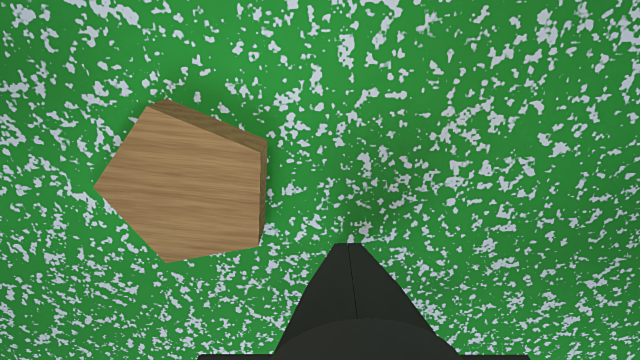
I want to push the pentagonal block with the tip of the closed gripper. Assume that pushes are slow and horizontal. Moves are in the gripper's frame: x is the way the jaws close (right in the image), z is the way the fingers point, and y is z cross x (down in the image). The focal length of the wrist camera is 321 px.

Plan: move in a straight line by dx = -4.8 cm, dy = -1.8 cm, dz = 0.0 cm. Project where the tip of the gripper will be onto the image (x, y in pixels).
(237, 217)

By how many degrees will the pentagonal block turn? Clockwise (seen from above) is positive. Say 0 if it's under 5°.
8
